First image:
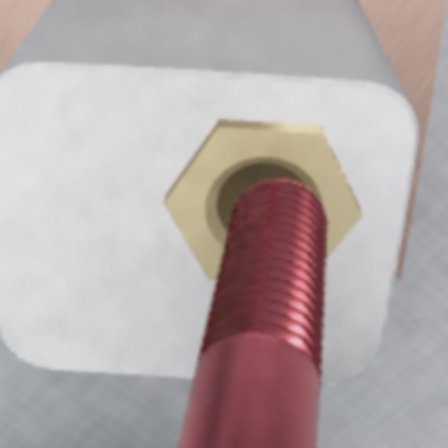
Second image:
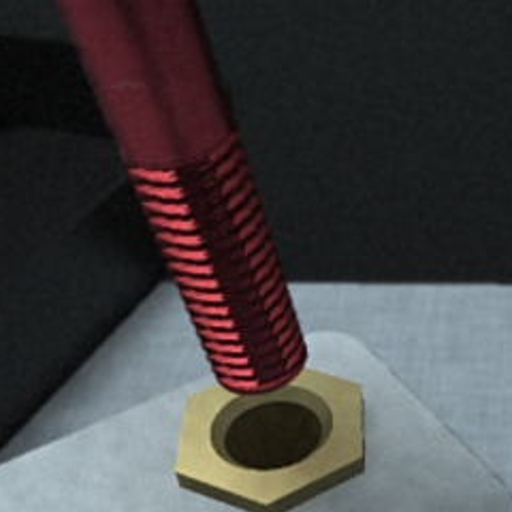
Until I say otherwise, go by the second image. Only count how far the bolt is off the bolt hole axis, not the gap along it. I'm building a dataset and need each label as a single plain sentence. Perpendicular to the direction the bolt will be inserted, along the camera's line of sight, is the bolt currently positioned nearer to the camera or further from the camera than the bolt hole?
It is positioned further from the camera.
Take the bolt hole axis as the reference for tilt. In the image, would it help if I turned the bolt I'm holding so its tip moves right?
No
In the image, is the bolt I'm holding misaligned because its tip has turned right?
Yes
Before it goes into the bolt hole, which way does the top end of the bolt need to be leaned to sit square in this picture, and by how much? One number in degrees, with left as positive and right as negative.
-6°
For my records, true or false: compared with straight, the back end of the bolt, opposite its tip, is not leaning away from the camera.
True
